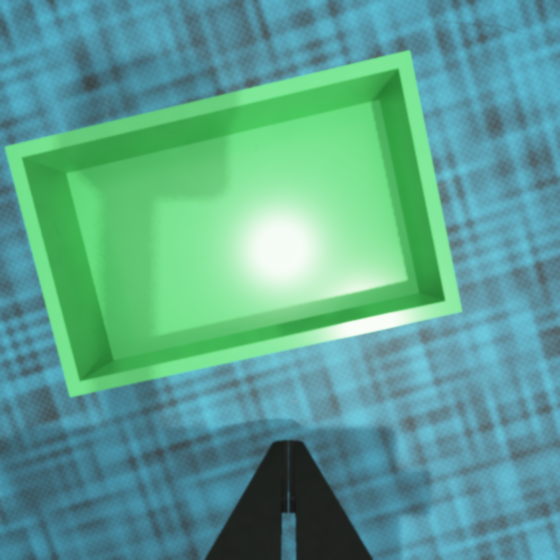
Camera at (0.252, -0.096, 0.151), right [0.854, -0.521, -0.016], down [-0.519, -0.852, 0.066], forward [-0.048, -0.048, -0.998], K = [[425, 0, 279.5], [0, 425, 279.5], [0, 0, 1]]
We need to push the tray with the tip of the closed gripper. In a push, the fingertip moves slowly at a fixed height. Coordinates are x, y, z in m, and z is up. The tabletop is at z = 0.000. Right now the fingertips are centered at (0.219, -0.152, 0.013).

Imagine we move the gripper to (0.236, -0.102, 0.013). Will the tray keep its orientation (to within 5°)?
Yes

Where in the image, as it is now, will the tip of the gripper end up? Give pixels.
(254, 293)

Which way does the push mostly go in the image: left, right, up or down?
up

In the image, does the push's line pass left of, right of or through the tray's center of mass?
Through it
